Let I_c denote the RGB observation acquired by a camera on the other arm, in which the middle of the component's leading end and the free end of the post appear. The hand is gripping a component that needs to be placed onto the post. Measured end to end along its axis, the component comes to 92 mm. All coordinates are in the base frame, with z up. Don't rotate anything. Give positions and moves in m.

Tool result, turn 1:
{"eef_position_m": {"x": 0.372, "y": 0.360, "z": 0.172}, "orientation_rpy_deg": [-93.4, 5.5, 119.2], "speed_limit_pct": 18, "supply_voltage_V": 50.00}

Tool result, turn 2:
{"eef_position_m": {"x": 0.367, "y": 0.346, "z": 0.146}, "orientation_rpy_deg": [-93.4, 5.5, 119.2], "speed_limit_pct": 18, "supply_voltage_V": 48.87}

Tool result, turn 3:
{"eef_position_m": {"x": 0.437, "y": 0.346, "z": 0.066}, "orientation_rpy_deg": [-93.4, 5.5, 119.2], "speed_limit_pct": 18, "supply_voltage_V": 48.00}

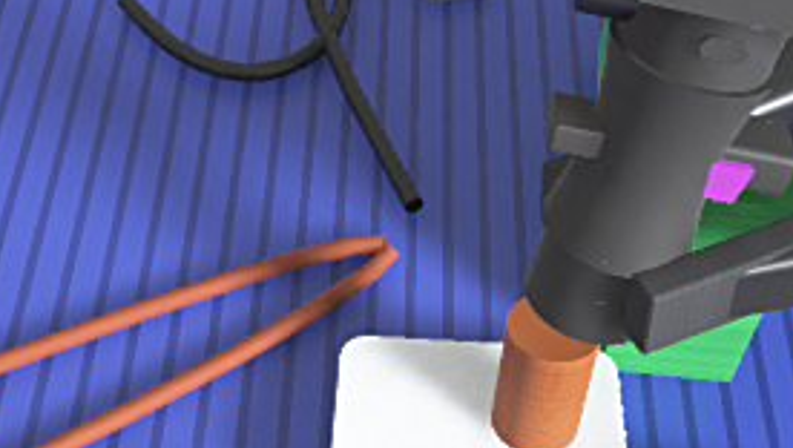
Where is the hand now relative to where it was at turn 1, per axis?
{"x": 0.065, "y": -0.014, "z": -0.106}

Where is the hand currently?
{"x": 0.437, "y": 0.346, "z": 0.066}

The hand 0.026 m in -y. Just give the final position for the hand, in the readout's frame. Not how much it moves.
{"x": 0.437, "y": 0.320, "z": 0.066}
